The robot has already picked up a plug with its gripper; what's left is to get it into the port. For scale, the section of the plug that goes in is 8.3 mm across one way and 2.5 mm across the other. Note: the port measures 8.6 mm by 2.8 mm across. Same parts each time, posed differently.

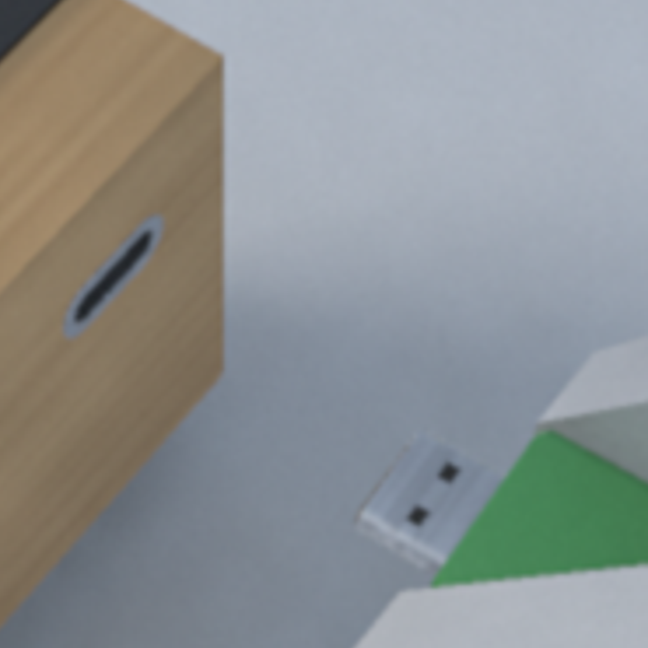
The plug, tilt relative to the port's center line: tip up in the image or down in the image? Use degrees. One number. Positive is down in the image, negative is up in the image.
2
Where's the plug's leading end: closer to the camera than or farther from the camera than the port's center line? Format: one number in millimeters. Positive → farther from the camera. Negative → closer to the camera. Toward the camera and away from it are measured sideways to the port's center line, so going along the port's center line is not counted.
0.8
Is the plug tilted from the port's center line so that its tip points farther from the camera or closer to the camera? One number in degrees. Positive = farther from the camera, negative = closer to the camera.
-1
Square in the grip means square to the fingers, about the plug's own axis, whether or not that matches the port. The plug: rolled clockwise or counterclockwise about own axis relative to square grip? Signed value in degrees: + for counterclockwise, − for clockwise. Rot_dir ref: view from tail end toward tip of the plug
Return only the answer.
0
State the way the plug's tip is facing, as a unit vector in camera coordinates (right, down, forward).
[-0.81, -0.45, 0.38]

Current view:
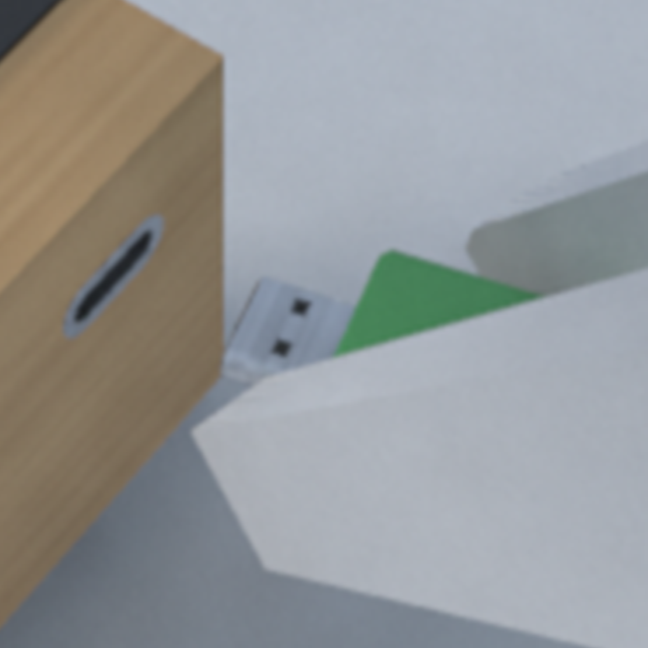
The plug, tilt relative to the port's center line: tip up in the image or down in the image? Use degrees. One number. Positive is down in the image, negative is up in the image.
14
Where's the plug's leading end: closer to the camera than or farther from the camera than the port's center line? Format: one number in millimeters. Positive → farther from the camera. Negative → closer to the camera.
-3.3
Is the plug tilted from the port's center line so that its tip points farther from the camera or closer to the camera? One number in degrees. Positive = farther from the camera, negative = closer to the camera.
-9
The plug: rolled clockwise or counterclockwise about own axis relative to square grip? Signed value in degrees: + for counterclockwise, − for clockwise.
0
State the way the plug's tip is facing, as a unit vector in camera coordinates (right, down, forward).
[-0.93, -0.29, 0.24]

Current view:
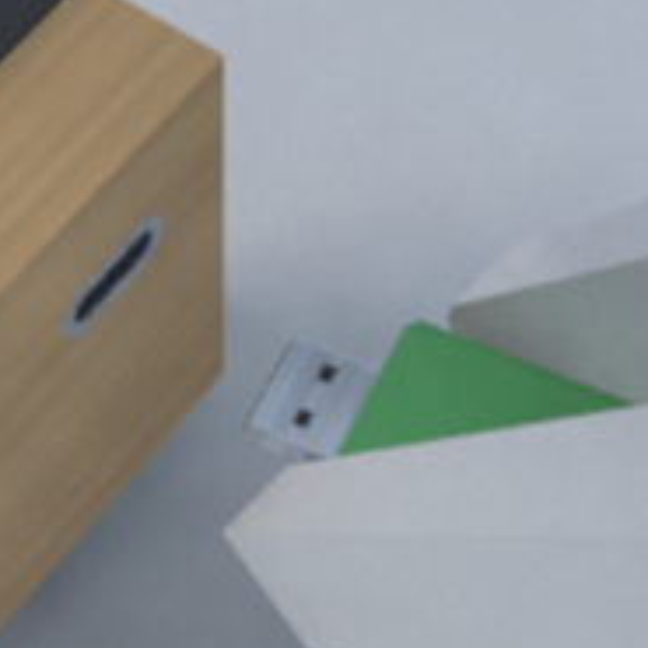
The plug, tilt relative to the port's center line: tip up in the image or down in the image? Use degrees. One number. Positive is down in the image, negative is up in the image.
9
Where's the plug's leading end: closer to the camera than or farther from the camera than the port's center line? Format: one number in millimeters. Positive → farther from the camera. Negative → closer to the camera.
4.3
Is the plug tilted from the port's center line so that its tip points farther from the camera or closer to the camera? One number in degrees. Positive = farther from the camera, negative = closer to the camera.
-3
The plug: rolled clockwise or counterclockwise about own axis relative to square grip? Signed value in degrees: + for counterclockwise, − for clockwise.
5
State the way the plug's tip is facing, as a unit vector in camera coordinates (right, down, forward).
[-0.88, -0.34, 0.33]

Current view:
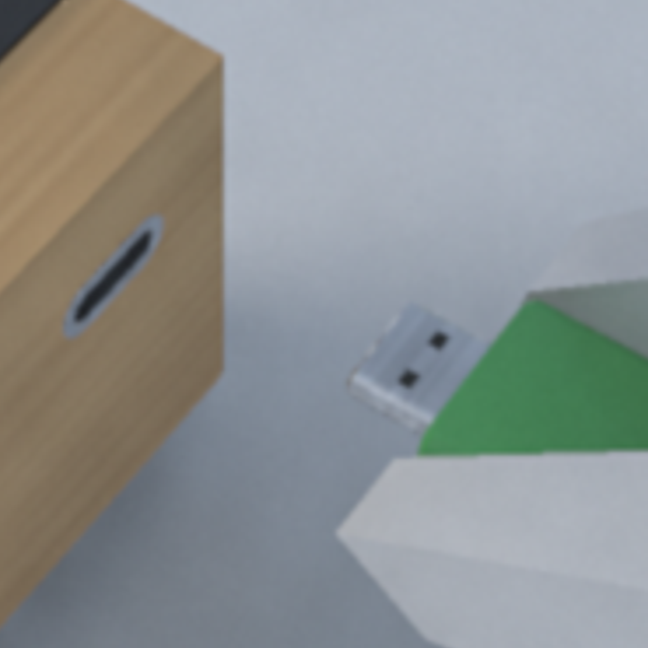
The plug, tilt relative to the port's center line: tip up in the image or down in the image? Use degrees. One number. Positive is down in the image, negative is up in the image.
2
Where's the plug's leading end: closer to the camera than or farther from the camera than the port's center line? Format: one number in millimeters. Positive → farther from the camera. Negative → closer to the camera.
4.8
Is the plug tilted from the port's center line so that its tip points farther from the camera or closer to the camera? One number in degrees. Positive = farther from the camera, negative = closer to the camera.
-1
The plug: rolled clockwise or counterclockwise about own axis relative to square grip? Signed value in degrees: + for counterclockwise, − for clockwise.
-6
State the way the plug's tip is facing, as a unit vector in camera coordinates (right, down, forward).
[-0.81, -0.45, 0.38]

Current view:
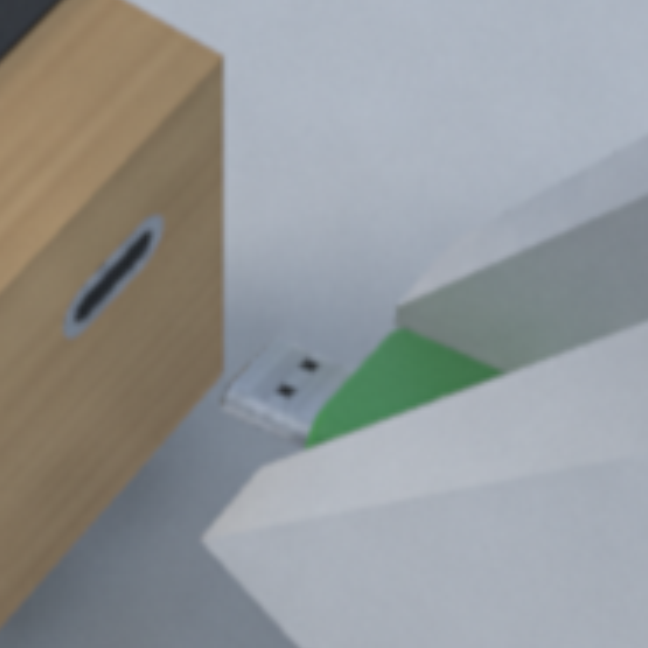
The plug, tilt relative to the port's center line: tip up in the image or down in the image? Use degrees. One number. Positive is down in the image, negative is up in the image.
7
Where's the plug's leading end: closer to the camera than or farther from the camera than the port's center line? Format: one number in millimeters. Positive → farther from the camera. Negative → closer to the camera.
1.7
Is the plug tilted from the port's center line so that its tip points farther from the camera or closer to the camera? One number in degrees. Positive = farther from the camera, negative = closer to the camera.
-3
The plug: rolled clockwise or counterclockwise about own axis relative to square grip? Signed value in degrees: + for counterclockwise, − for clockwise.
-25
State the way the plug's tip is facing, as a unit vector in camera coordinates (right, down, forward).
[-0.86, -0.38, 0.34]

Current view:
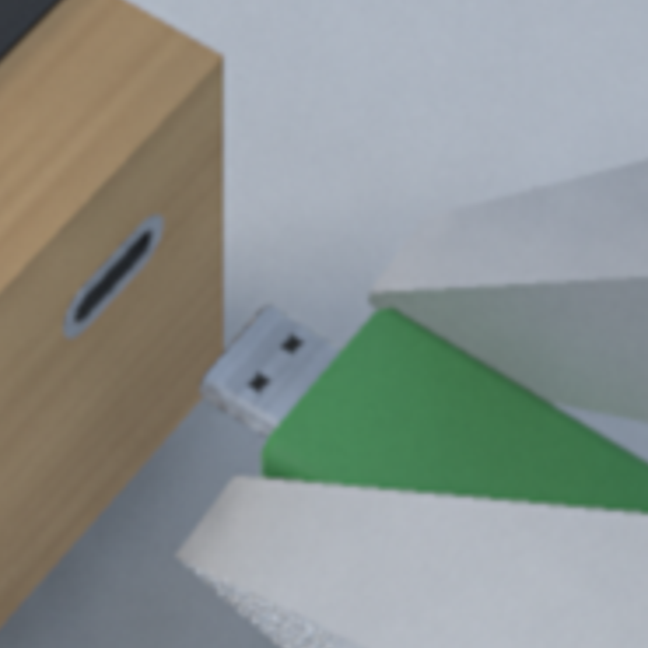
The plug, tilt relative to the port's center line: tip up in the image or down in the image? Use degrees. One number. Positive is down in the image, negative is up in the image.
0
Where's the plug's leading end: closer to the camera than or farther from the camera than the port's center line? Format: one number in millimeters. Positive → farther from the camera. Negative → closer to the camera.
2.8
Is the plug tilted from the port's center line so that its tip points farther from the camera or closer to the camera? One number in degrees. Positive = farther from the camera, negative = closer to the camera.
-1
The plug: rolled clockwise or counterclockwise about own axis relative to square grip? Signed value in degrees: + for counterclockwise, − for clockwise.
-13
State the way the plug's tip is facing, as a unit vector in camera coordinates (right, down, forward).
[-0.79, -0.48, 0.39]

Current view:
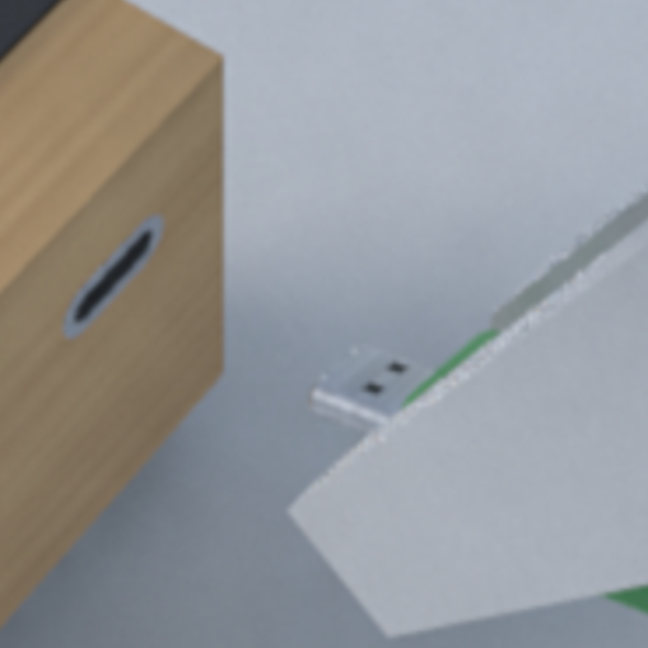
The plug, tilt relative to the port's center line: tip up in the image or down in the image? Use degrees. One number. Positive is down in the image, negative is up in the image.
10
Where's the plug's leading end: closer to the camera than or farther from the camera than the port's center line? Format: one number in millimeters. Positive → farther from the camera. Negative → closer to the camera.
1.0
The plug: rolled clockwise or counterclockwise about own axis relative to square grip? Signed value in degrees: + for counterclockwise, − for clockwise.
-17
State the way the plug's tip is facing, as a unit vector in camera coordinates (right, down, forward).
[-0.85, -0.31, 0.42]

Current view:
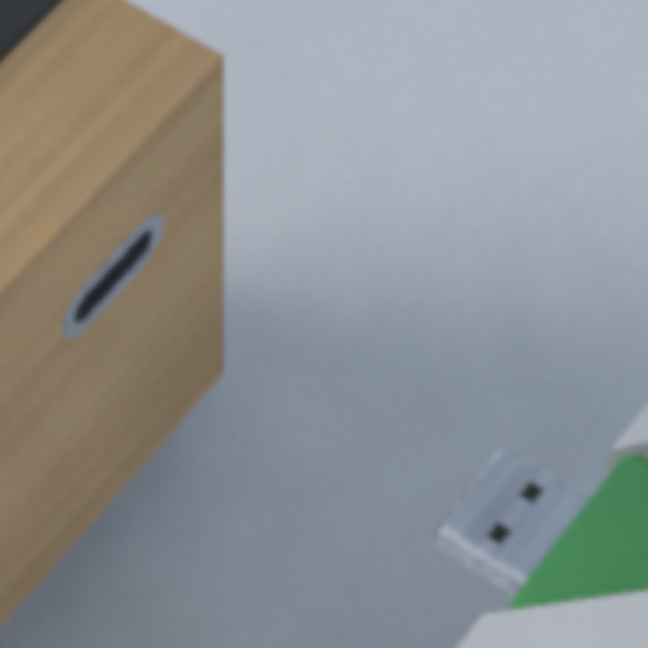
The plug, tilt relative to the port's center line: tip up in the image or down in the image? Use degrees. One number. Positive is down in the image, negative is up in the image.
0
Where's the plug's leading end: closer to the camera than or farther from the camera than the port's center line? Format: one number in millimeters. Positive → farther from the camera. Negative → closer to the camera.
0.0
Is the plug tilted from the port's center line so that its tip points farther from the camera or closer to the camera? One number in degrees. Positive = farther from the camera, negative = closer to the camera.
0
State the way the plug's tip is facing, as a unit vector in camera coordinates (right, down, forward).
[-0.78, -0.48, 0.40]
